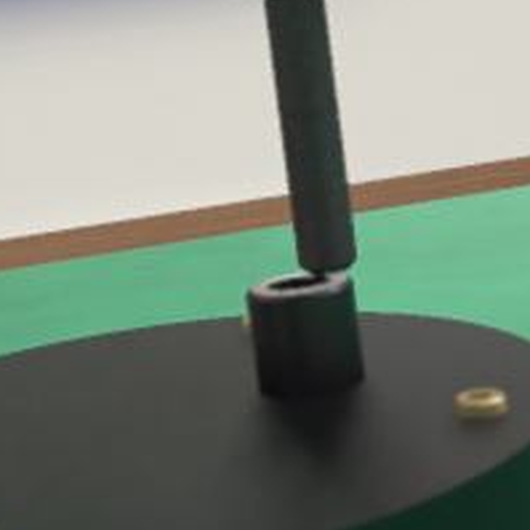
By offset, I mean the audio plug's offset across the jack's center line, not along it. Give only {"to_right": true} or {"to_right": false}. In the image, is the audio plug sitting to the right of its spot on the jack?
{"to_right": true}

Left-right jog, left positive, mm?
3.3 mm
